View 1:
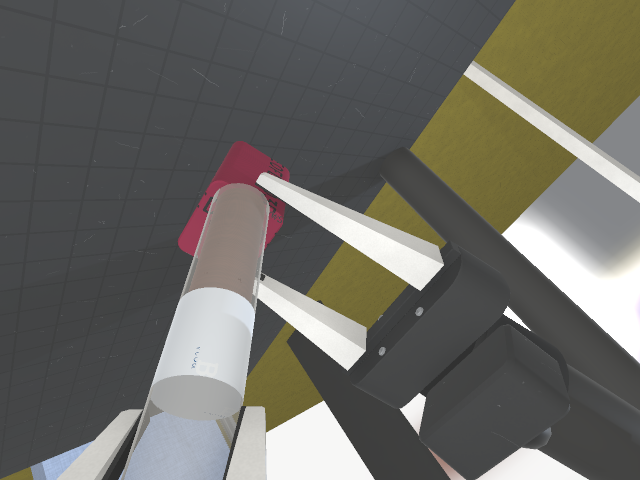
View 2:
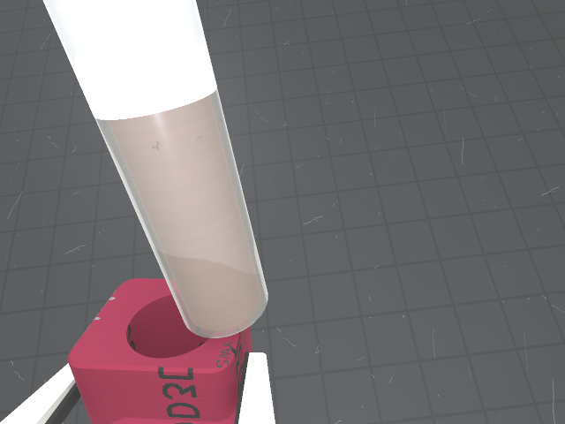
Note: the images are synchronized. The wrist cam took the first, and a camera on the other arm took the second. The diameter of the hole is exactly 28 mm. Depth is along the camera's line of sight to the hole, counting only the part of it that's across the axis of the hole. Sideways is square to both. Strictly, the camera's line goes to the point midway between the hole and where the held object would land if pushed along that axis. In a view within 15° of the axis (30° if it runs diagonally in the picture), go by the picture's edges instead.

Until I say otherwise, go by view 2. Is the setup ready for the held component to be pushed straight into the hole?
Not yet. Swing the held component's back end 10° right and 3° farther from the camera, pivoting on its tip. Move the held component 16.5 mm left. Then push it straight in.
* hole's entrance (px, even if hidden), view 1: [236, 231]
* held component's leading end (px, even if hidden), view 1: [241, 205]
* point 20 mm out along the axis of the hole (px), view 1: [229, 252]
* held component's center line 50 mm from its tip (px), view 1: [223, 282]
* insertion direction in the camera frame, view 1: [-0.01, -0.51, 0.86]
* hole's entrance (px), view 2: [174, 322]
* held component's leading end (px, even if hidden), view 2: [226, 305]
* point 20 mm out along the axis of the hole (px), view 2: [164, 268]
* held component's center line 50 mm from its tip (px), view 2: [178, 161]
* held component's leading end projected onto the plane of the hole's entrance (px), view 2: [227, 312]
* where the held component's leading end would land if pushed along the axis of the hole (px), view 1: [242, 203]
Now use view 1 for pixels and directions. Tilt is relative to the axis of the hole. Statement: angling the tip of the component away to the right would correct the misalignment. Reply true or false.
true
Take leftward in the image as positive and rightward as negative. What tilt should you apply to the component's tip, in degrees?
-4°
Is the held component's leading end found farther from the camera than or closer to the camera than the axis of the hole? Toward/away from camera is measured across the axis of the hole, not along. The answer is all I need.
closer
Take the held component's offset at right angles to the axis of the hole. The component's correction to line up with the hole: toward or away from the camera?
Away
